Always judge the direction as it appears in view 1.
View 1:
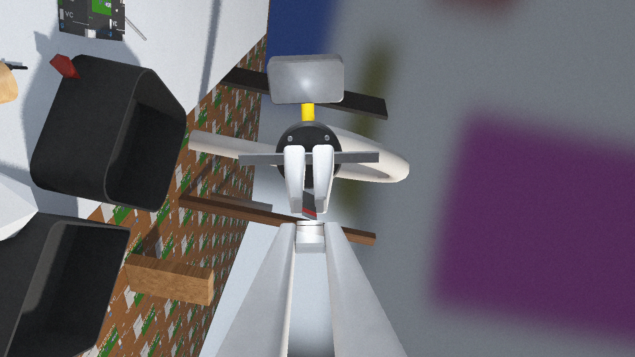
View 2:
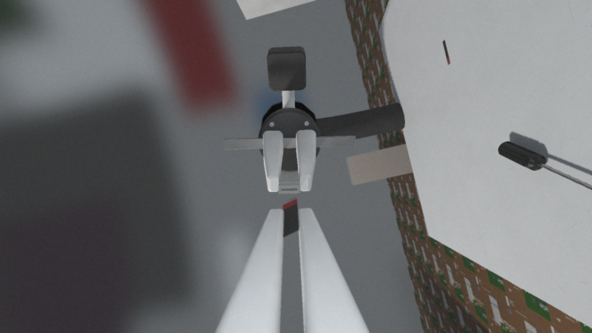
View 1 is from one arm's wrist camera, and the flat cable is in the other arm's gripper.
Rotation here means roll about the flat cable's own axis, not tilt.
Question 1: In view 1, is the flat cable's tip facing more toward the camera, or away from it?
Toward

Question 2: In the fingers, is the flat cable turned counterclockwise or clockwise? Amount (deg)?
Clockwise, 26°
